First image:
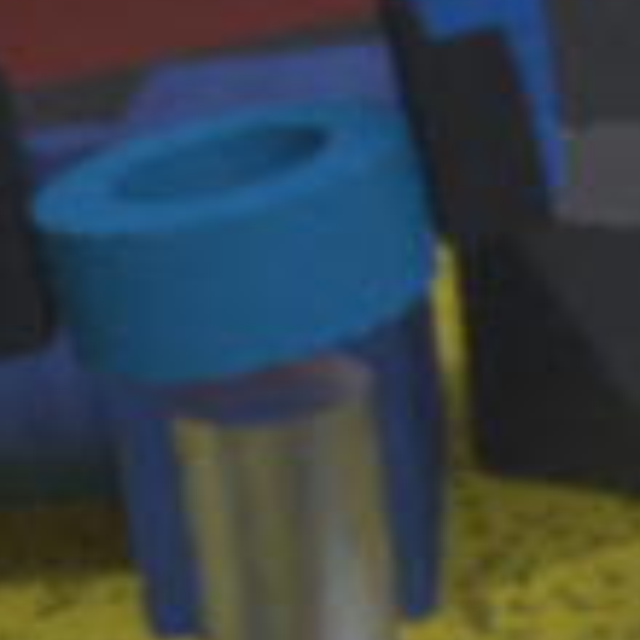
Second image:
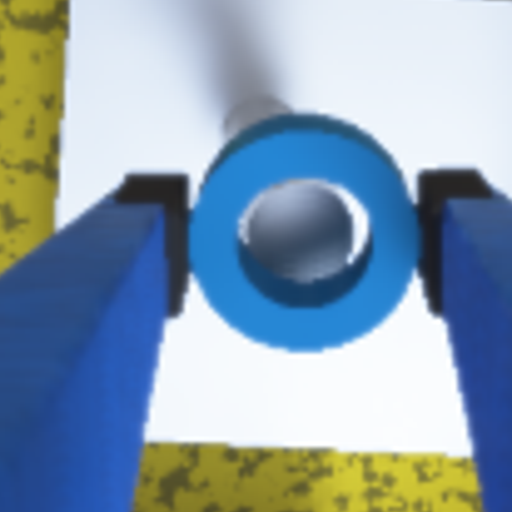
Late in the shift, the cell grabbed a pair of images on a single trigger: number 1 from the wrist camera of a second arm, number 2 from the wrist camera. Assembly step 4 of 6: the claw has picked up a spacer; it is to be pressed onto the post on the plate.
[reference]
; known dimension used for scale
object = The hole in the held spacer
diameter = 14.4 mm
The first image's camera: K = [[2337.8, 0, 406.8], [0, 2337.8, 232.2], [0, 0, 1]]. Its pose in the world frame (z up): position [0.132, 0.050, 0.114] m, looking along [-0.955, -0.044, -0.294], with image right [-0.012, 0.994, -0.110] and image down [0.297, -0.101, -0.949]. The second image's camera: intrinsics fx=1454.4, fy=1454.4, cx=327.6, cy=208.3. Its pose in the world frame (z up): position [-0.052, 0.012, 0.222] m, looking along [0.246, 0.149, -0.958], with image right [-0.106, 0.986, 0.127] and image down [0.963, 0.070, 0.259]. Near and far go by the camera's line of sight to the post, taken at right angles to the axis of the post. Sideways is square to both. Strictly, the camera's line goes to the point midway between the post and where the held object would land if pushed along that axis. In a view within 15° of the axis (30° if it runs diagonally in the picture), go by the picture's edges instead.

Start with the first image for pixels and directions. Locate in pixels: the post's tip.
(269, 388)
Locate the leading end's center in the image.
(256, 305)
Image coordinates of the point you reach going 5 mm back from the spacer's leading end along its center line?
(237, 233)
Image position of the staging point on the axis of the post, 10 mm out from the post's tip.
(249, 239)
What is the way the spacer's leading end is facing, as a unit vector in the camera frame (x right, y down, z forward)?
[0.22, 0.93, 0.30]
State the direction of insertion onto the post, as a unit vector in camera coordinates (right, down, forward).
[0.11, 0.95, 0.29]
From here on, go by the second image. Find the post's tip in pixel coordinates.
(301, 236)
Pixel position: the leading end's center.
(304, 218)
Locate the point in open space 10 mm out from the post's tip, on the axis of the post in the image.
(311, 262)
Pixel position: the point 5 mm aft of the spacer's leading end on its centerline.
(304, 231)
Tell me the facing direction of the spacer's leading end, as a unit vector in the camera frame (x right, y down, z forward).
[-0.02, -0.27, 0.96]
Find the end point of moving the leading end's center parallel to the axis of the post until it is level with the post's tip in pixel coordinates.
(299, 208)
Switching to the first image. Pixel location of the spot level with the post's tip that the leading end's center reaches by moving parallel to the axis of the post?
(265, 371)
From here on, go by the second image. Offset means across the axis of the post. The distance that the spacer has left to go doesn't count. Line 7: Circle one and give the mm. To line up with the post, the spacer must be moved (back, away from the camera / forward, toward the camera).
Back, away from the camera, 3.2 mm
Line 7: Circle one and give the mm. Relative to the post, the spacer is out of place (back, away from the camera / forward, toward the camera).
Forward, toward the camera, 3.2 mm
